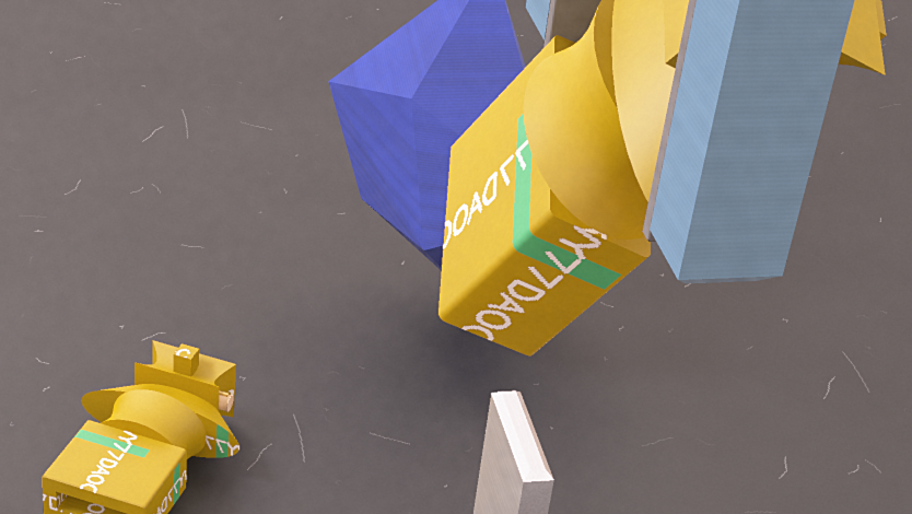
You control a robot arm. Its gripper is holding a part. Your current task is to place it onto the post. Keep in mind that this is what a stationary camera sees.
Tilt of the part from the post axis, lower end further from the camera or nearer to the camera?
Further
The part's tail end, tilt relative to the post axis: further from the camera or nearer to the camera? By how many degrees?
Nearer, 15 deg
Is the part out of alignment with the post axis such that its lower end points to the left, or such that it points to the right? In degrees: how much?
Left, 28 deg
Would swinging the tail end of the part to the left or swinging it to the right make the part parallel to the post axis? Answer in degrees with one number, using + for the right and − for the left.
-28
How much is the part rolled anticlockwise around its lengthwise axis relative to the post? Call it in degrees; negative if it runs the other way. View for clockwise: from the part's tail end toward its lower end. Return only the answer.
-9
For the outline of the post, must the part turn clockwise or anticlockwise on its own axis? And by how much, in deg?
Anticlockwise, 9 deg
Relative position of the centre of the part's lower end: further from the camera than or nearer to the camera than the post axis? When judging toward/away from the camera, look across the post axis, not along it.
Nearer
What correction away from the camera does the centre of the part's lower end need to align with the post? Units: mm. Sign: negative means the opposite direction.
+3.9
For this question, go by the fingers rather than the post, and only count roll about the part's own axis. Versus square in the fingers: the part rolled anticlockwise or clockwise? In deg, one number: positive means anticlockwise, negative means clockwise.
-5
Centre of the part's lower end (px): (490, 248)
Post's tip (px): (522, 429)
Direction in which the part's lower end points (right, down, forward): [-0.52, 0.49, 0.70]
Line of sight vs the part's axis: 48 deg
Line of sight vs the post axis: 51 deg
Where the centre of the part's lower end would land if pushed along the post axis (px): (463, 438)
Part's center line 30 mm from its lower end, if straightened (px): (522, 22)
